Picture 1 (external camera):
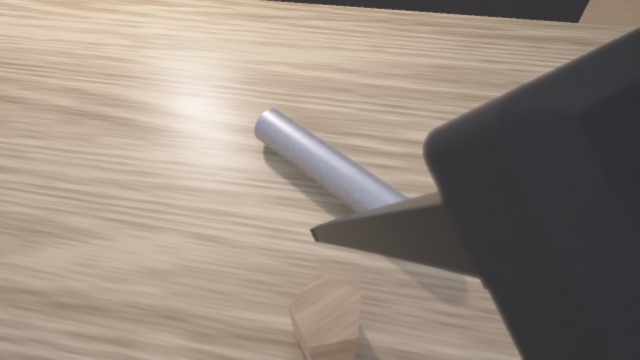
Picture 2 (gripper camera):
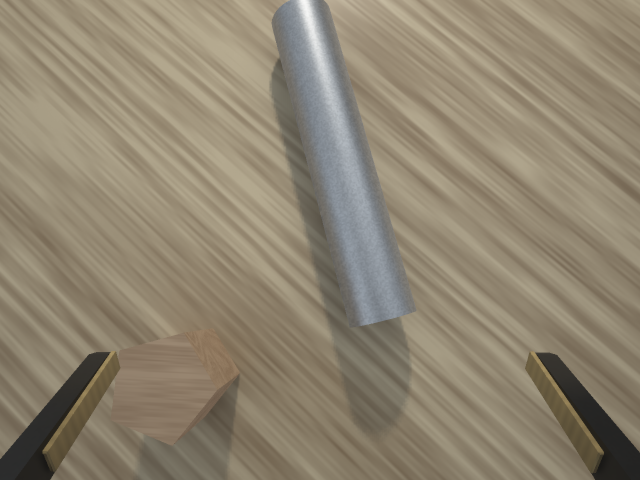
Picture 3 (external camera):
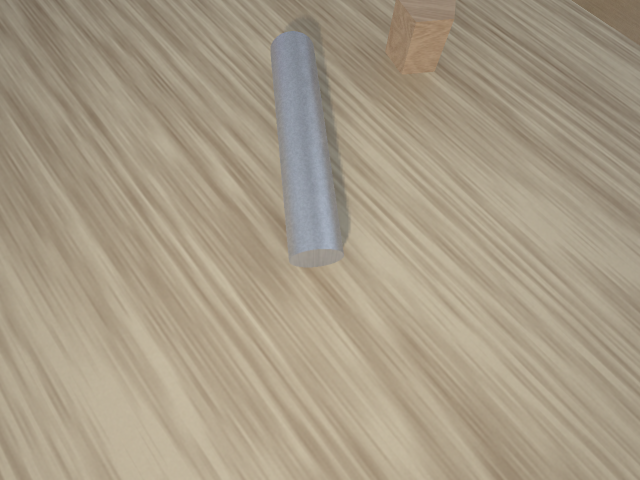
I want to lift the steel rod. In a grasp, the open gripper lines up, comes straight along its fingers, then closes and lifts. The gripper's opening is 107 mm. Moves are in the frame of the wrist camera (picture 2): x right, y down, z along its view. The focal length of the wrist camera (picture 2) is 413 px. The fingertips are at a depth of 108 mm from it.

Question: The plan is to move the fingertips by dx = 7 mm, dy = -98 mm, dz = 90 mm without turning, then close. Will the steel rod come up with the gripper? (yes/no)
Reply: no
